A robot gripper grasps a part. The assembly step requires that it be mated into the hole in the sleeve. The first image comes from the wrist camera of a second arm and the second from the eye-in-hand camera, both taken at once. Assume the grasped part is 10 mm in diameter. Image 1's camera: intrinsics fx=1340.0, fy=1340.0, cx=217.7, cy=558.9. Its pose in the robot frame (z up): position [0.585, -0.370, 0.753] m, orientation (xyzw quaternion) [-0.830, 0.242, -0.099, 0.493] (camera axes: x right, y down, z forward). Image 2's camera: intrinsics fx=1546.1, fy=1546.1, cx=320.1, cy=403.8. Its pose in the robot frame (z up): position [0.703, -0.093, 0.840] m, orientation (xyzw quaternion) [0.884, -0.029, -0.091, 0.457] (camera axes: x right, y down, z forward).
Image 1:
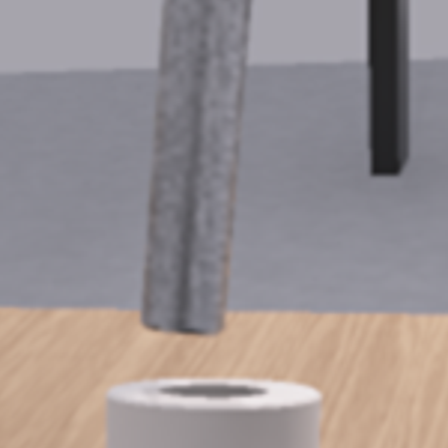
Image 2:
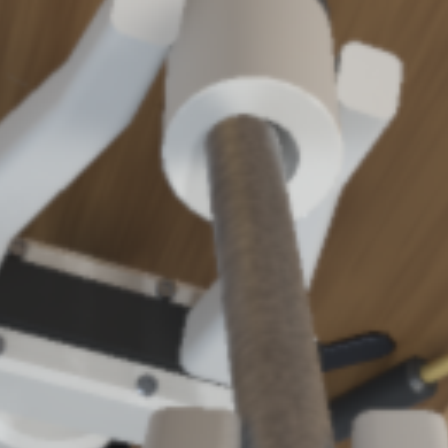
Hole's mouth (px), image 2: (253, 157)
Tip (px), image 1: (182, 331)
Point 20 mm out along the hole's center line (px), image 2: (255, 245)
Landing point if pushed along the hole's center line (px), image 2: (240, 118)
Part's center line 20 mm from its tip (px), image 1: (195, 156)
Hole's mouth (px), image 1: (213, 390)
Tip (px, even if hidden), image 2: (241, 143)
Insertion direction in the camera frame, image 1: [-0.01, 0.97, 0.25]
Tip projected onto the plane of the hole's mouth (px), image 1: (181, 384)
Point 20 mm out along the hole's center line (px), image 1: (215, 212)
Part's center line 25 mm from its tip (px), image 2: (258, 260)
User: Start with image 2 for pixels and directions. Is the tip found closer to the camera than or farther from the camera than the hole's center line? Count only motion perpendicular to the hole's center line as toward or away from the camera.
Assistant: Closer
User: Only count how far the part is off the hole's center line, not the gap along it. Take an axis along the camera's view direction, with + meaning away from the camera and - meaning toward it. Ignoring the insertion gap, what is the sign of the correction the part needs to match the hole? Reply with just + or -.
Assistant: +
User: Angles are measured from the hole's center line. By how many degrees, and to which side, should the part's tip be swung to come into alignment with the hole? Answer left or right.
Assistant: 4 degrees, right
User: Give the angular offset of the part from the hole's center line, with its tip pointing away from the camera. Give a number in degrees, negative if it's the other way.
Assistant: 0
